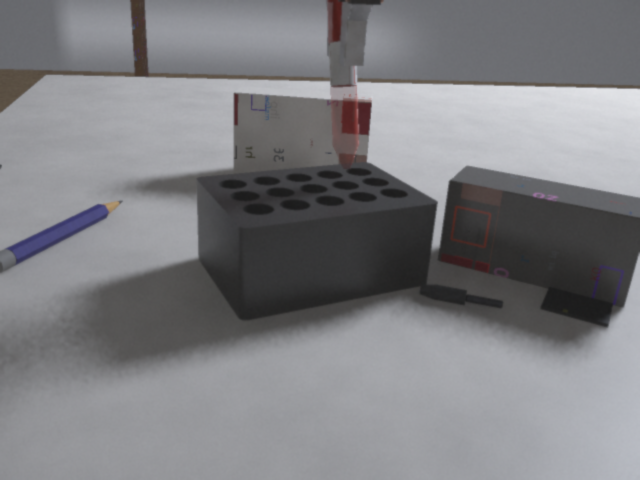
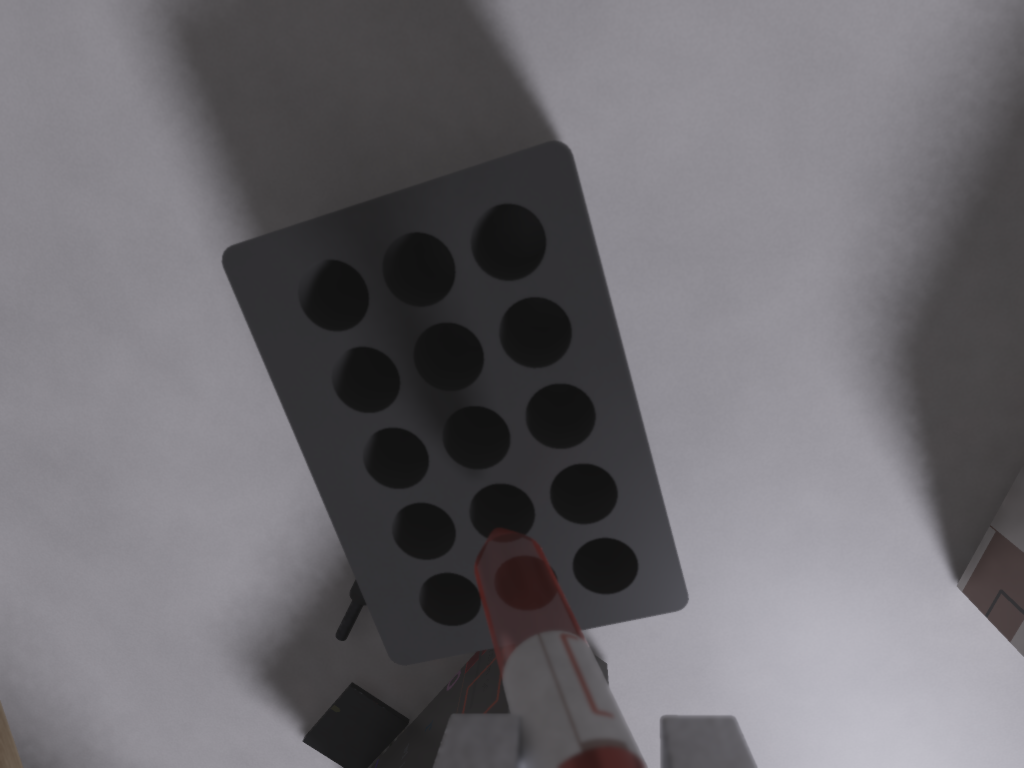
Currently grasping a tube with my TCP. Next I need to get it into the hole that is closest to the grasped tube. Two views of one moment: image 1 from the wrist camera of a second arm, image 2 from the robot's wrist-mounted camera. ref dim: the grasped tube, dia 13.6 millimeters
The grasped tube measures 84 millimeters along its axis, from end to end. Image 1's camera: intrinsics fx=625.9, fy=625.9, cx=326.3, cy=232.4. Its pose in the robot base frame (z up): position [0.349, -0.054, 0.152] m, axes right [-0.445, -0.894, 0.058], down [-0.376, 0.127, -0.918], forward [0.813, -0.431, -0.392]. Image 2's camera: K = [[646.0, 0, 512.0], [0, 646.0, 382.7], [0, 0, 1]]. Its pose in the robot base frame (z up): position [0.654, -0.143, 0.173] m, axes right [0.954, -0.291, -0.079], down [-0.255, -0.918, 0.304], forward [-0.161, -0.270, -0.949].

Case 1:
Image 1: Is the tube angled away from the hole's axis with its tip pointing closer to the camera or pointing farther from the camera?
Closer
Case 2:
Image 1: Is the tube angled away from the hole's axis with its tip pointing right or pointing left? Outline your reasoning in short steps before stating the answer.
Tip at x=346, y=168
50 mm back along its center line: x=343, y=70
If it were straight, that would be at x=353, y=70
The difference has a component of 10.9 px left
At about 2.0 px/mm, that's 10.9 / 2.0 = 5.4 mm
Its back end leans asin(5.4 / 50) = 6° that way, so its tip points right
Answer: Right
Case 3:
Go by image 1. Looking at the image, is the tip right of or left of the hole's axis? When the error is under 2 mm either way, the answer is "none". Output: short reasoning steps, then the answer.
Tip at x=346, y=168, hole at x=345, y=185
Gap along the axis ≈ 9.1 mm
Pushed straight in, it lands at x=345, y=185
Its miss has a component of 0.0 px right
Scale that way ≈ 1.9 px/mm
Offset = 0.0 / 1.9 = 0.0 mm
Answer: none
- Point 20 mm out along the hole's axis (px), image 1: x=348, y=148
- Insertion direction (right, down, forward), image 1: [-0.06, 0.92, 0.39]
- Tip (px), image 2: x=498, y=535
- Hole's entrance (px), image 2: x=502, y=513
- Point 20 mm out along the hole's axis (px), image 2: x=492, y=565
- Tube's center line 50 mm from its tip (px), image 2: x=563, y=712
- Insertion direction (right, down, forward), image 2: [0.08, -0.30, 0.95]
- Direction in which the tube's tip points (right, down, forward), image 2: [-0.19, -0.25, 0.95]
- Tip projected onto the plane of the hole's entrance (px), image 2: x=502, y=513
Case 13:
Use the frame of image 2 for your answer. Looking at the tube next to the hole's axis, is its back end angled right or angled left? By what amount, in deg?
Right, 15°
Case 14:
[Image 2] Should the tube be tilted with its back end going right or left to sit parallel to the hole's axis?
Left
